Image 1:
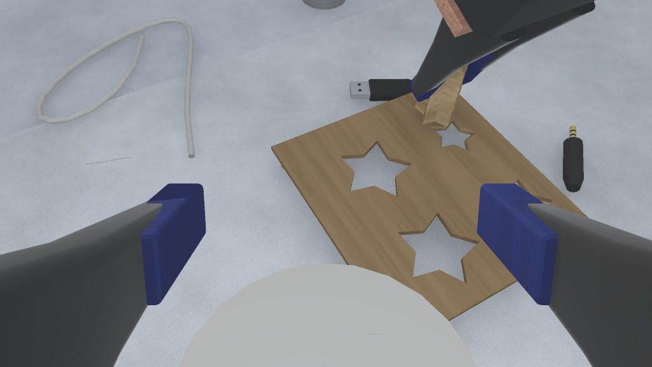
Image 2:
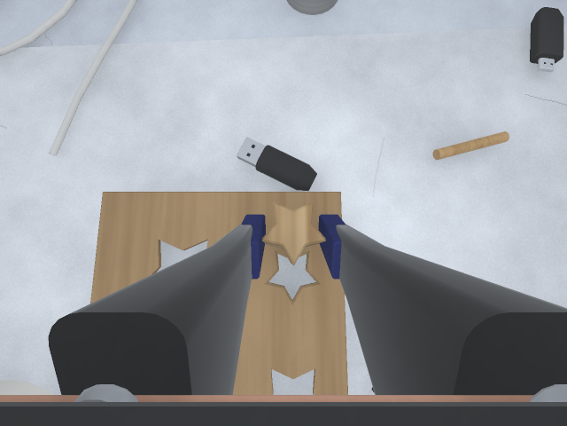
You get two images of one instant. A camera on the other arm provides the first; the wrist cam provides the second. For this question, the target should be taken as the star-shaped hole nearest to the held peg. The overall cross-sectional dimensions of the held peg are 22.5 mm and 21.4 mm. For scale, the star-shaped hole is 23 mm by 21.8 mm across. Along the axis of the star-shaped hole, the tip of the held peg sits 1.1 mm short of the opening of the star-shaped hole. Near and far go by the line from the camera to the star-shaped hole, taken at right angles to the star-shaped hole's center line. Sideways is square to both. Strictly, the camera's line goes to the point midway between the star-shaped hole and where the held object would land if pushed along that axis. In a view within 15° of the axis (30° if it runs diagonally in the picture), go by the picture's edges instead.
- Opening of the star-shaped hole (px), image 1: (454, 134)
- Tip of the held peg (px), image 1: (434, 114)
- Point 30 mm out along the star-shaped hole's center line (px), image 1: (467, 94)
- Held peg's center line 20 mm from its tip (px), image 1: (441, 87)
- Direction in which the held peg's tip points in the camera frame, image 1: [-0.03, 0.61, 0.79]
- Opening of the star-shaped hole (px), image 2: (292, 274)
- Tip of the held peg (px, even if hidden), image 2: (290, 237)
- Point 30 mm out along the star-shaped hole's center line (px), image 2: (295, 280)
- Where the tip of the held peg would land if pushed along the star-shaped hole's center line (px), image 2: (290, 237)
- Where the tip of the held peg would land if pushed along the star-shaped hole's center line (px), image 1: (433, 115)
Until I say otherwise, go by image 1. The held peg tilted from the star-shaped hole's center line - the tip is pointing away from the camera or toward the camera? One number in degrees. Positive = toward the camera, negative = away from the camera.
0.0
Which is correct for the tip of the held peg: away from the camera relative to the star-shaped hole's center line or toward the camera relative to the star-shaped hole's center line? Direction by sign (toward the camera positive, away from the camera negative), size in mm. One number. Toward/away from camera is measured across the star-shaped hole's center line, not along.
-10.4
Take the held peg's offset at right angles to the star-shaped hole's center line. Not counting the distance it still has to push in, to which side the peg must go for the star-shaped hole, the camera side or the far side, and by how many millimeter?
To the camera side, 10.4 mm.
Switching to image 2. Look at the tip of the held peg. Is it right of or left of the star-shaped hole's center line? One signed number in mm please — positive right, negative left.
-1.0
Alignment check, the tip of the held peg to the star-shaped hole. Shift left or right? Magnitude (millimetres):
Right, 1.0 mm
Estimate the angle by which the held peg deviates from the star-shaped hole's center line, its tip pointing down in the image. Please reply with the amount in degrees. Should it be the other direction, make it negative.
0.0
